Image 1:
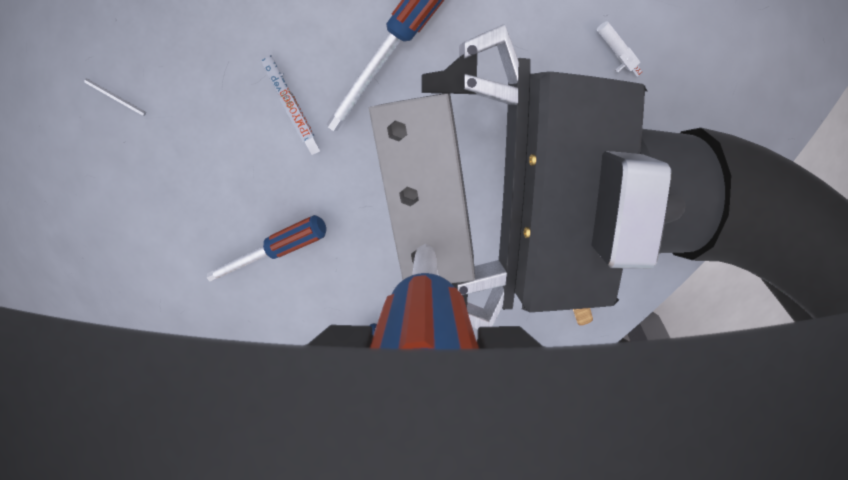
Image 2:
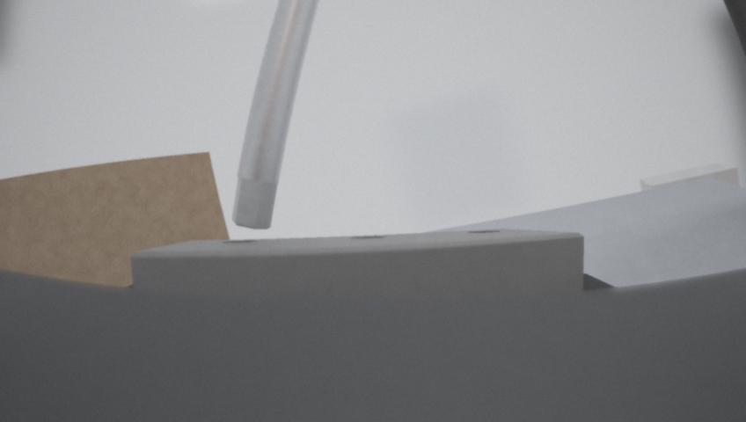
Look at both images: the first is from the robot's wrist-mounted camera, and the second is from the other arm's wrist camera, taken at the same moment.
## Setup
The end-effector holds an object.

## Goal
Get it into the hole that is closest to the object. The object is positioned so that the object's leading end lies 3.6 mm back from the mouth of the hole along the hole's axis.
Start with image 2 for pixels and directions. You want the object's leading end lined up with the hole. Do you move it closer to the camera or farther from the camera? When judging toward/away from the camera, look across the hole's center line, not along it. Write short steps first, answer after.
Image 2: leading end at (250, 225), hole at (239, 241)
Image 1: leading end at (425, 253), hole at (420, 257)
Let g be the gap along the axis, d the offset away from image 2's camera, and s the offset to the right in image 2
s ≈ 2.6 mm
In image 2 it looks 3.4 mm out along the axis: 1.0 g + 0.06 d = 3.4
In image 1 it looks 1.9 mm across the axis (right is positive): -0.85 d - 0.53 s = 1.9
Solving: g = 3.6 mm, d = -3.9 mm
Answer: farther
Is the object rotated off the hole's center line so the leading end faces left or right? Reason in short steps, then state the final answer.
Leading end at (250, 225)
50 mm back along its center line: (297, 7)
If it were straight, that would be at (256, 16)
The difference has a component of 37.6 px right
At about 4.22 px/mm, that's 37.6 / 4.22 = 8.9 mm
Its back end leans asin(8.9 / 50) = 10° that way, so its leading end points left
Answer: left
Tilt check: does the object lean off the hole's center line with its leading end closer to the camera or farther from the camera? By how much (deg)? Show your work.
If it were straight, the object would be seen about 89° from end-on
It's seen about 81° from end-on
Its back end leans 89 - 81 = 8° closer to the camera, so its leading end points farther from the camera
Answer: farther, 8 deg
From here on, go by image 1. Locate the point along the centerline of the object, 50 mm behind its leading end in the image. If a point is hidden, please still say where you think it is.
(425, 280)
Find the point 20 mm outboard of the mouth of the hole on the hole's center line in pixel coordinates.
(415, 276)
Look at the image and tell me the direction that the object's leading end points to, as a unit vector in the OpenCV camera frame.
[0.01, -0.15, 0.99]
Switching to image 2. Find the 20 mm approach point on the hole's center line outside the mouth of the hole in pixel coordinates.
(238, 153)
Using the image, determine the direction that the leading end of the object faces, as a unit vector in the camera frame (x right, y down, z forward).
[-0.19, 0.98, 0.07]
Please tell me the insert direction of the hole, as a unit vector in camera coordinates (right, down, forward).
[0.03, 1.00, -0.01]
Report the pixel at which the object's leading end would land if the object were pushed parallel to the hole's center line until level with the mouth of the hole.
(251, 242)
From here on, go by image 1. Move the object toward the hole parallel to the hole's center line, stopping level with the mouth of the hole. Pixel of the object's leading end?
(426, 250)
